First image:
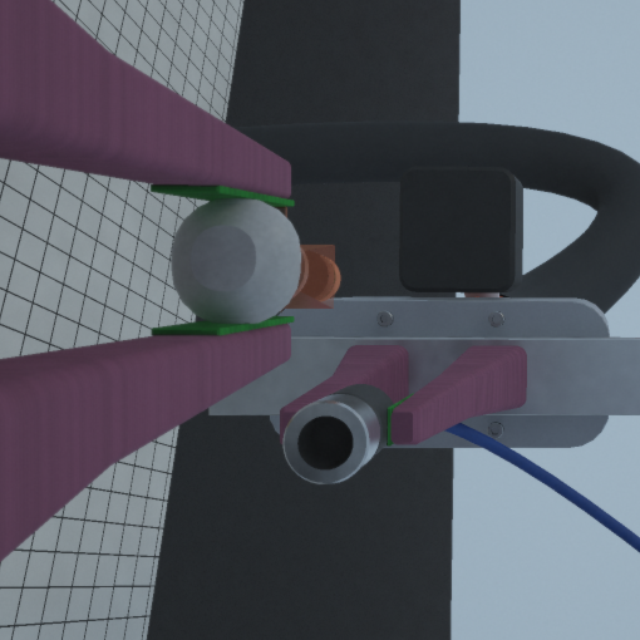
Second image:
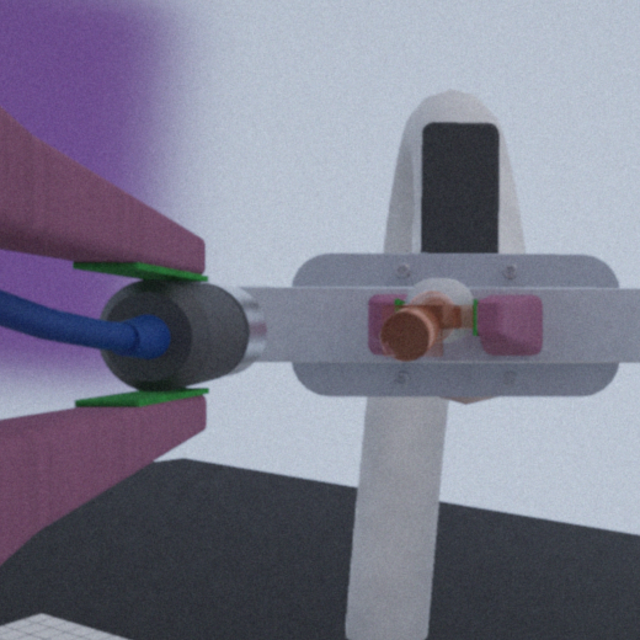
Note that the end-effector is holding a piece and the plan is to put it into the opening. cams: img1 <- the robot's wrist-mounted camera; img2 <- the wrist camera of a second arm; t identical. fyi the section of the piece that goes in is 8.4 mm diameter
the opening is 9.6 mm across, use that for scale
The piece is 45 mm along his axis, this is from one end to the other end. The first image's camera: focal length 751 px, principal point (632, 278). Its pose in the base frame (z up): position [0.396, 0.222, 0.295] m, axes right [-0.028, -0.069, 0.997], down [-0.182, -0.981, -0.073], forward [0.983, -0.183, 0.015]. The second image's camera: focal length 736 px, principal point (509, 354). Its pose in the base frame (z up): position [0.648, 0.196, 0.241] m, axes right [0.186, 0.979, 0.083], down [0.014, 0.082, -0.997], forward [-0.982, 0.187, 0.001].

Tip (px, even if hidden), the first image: (315, 278)
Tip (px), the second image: (404, 337)
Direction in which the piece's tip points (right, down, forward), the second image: [-0.05, 0.17, -0.98]
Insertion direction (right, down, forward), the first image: [-0.08, 0.01, 1.00]
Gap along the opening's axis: 2.6 mm
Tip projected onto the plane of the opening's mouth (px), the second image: (402, 337)
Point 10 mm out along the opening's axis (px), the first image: (305, 456)
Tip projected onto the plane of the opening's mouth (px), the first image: (320, 278)
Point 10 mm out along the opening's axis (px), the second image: (243, 328)
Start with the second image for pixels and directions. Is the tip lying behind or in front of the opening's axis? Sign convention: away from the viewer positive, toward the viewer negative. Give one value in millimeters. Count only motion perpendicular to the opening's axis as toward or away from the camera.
-28.5
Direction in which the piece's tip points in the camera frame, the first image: [-0.18, 0.05, 0.98]
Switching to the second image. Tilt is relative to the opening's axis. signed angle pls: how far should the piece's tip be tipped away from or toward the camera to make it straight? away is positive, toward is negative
-4°
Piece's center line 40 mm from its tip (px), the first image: (238, 261)
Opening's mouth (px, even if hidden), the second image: (221, 330)
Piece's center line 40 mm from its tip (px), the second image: (439, 310)
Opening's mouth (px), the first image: (325, 443)
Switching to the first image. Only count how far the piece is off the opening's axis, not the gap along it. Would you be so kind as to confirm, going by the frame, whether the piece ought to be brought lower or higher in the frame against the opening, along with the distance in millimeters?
Lower, 28.0 mm
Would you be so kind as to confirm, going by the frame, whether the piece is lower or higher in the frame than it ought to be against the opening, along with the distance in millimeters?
Higher, 28.0 mm
